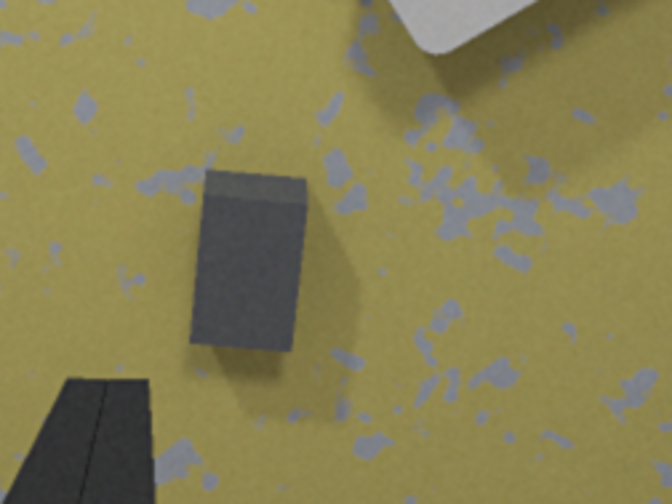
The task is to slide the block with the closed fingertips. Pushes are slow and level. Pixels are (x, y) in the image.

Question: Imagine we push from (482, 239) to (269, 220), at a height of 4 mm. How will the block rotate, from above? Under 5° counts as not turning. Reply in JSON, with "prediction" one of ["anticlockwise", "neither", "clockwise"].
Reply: {"prediction": "anticlockwise"}
